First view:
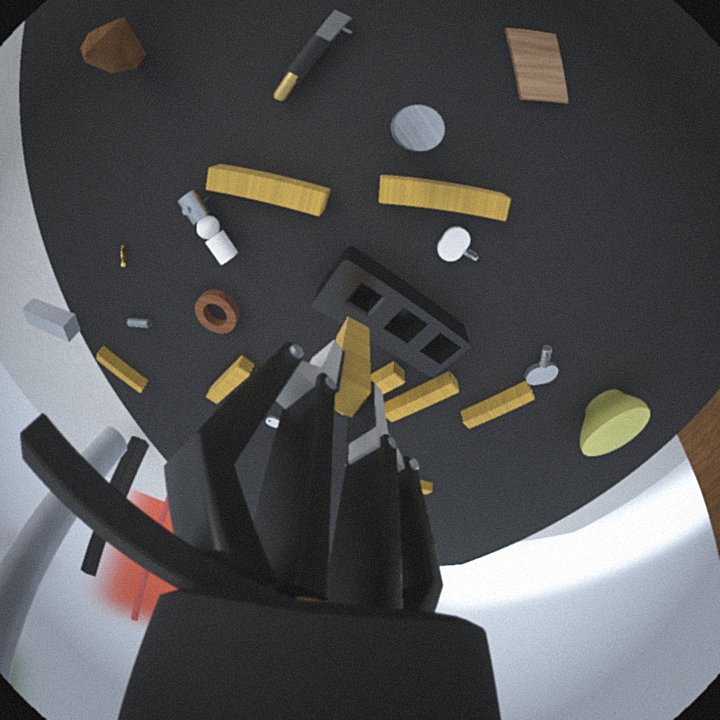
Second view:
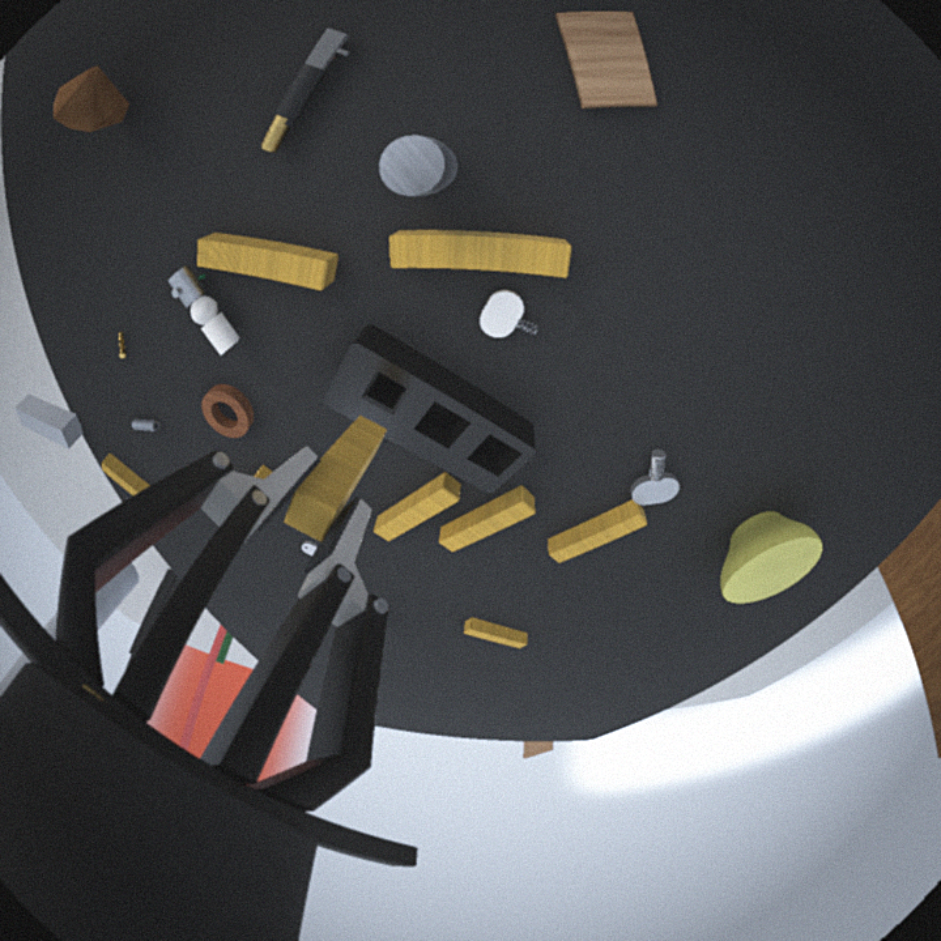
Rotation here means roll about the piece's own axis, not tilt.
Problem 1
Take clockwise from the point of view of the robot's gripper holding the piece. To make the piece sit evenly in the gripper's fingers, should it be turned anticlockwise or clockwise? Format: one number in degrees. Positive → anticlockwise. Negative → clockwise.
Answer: -20
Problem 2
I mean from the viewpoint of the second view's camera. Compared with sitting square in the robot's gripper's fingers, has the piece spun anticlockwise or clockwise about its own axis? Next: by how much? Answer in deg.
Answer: Anticlockwise, 20°
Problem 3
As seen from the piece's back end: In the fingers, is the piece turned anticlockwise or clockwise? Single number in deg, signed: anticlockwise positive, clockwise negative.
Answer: 20
